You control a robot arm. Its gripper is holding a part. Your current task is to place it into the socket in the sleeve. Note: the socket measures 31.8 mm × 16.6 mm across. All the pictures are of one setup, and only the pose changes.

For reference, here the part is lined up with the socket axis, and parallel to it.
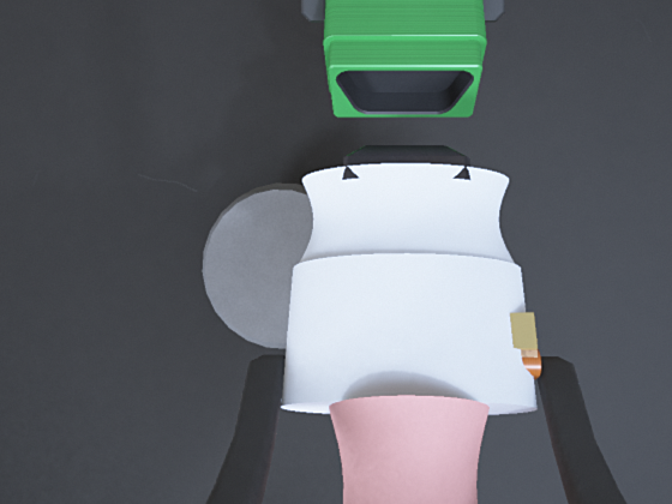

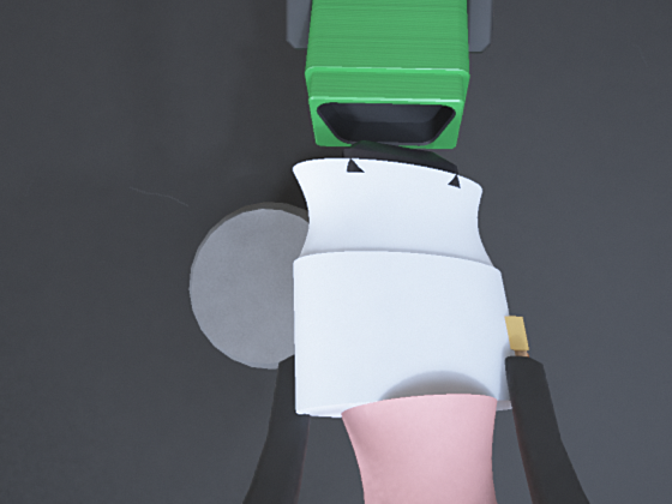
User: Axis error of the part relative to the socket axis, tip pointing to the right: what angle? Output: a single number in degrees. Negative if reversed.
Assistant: -7.1

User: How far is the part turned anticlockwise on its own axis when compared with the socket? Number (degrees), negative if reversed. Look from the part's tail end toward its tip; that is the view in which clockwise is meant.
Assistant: -24.5

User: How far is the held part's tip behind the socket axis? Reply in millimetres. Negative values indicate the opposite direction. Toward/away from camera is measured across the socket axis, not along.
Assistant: -2.3

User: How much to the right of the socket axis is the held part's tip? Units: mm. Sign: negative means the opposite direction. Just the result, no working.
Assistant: +1.3

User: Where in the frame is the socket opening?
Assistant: (385, 125)

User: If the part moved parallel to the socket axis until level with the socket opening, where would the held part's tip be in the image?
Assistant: (391, 119)

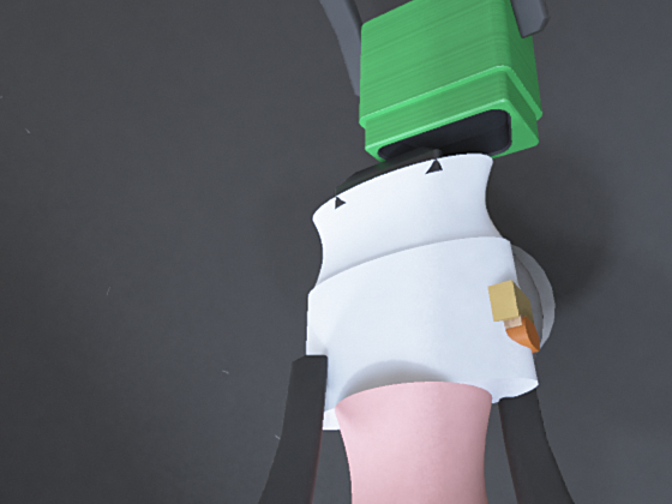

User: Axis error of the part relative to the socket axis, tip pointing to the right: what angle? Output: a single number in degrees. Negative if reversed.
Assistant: -3.1

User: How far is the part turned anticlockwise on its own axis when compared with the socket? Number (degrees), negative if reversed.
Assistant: -2.9

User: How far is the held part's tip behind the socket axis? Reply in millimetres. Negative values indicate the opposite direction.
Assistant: +5.9

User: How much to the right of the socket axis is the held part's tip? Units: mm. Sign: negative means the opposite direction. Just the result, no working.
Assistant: -13.1

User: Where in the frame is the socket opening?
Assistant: (451, 147)

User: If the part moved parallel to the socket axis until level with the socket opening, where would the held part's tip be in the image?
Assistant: (396, 162)
